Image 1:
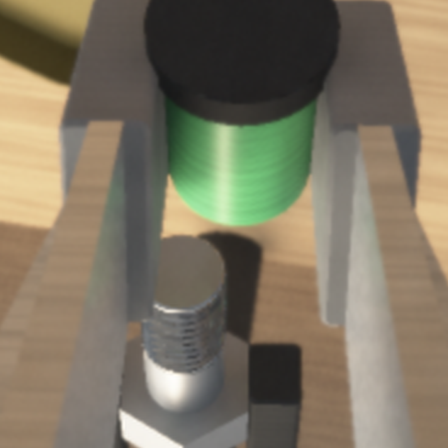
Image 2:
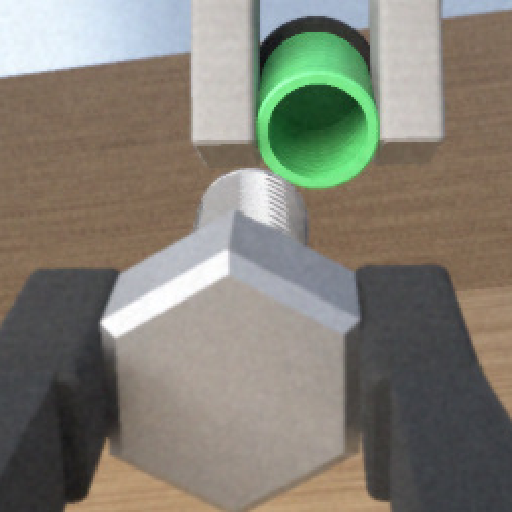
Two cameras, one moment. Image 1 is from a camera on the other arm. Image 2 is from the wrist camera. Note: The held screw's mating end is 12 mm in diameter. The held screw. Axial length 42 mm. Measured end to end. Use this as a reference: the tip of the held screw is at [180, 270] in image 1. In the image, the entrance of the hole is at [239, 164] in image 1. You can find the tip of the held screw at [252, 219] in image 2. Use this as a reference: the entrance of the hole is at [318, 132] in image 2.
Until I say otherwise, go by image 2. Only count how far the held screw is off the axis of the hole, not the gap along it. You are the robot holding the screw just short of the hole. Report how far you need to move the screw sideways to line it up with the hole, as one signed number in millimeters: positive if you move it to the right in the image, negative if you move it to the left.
+7 mm
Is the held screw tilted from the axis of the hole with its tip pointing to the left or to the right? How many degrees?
0 degrees
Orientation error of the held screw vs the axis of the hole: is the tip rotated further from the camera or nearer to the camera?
further
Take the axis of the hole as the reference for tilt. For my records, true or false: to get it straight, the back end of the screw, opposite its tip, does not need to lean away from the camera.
False
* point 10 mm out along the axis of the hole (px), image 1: [238, 207]
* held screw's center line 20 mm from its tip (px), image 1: [183, 342]
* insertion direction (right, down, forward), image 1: [0.01, -0.61, -0.79]
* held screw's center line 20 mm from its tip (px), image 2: [244, 287]
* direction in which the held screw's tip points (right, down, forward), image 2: [0.02, -0.29, 0.96]
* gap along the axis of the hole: 28 mm
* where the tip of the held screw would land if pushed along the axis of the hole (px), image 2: [259, 138]
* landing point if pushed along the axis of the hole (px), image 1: [173, 157]
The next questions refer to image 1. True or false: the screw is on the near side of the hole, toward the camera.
False
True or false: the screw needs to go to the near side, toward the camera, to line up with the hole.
True
